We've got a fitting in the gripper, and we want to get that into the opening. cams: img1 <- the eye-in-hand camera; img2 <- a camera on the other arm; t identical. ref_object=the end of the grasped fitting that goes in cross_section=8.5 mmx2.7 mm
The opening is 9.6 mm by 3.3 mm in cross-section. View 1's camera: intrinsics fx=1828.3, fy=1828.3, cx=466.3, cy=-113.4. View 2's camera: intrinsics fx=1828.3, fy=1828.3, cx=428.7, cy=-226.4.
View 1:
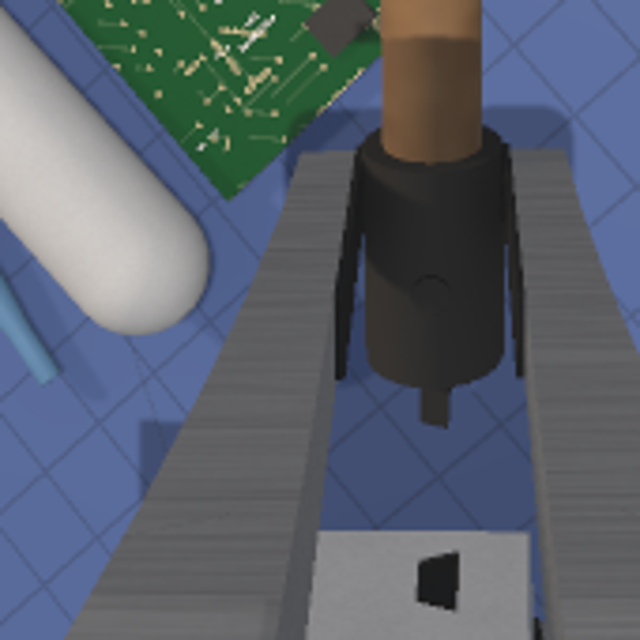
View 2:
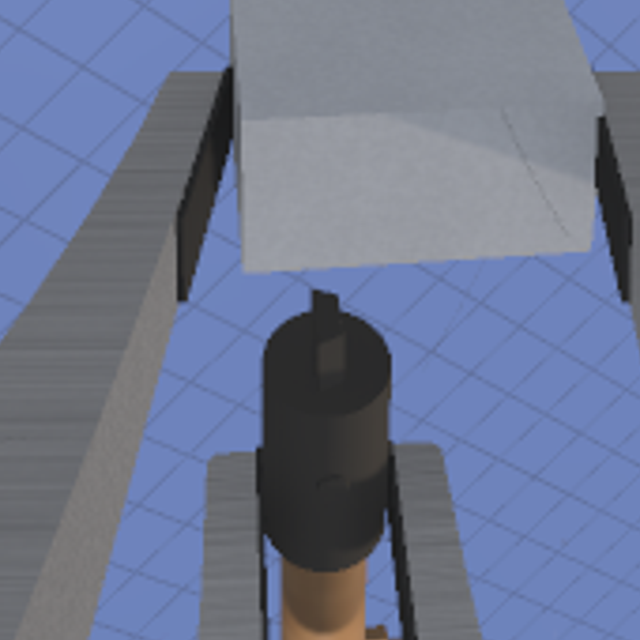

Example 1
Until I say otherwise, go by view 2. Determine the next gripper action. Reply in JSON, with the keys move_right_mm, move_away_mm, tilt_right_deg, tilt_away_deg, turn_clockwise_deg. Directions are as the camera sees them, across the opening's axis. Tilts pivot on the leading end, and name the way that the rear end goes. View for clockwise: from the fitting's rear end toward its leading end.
{"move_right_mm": 0.0, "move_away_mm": 0.2, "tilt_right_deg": 0, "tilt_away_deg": 0, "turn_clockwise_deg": 0}
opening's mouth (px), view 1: [438, 580]
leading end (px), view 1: [435, 408]
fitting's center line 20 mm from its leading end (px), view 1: [433, 204]
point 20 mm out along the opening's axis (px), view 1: [435, 385]
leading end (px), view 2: [327, 315]
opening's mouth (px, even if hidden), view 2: [330, 163]
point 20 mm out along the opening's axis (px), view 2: [327, 331]
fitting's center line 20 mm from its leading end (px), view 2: [325, 470]
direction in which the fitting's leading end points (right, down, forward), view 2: [0.04, -0.91, -0.41]
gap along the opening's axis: 18 mm
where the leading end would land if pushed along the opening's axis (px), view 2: [330, 164]
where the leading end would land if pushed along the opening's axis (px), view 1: [437, 581]
